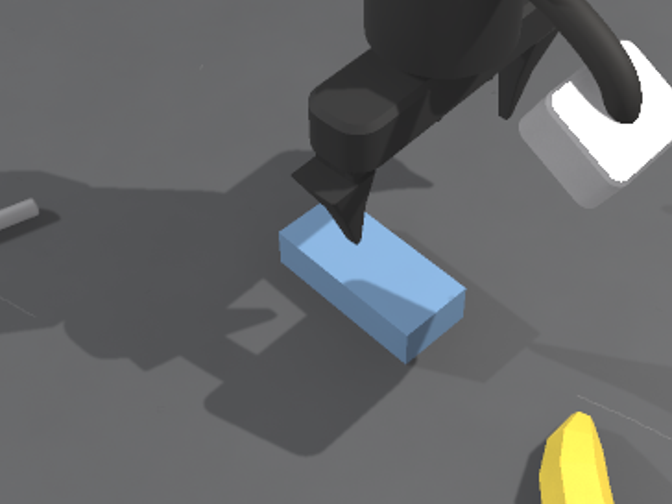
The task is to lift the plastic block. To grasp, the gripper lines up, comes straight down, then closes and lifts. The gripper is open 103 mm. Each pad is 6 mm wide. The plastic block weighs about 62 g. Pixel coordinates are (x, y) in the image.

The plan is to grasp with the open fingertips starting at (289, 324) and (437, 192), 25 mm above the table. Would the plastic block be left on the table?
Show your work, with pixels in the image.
Way in: clear.
Between the pads: nothing. They close 4 mm short of it.
Answer: Yes
